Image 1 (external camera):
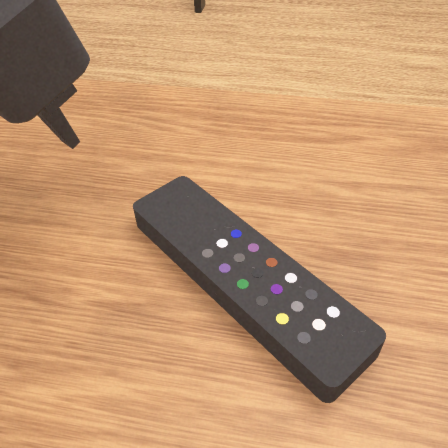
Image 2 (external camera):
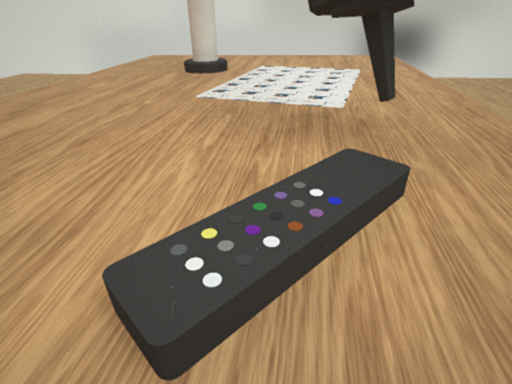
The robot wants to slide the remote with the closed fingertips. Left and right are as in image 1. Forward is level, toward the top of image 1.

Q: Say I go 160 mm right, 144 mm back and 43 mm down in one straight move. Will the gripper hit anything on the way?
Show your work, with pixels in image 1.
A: Path of the gripper's tip: [71, 142] to [316, 352]
Height above the table: 41 mm to -2 mm
After 111 mm, a finger hits the remote at [183, 243].
Answer: Yes
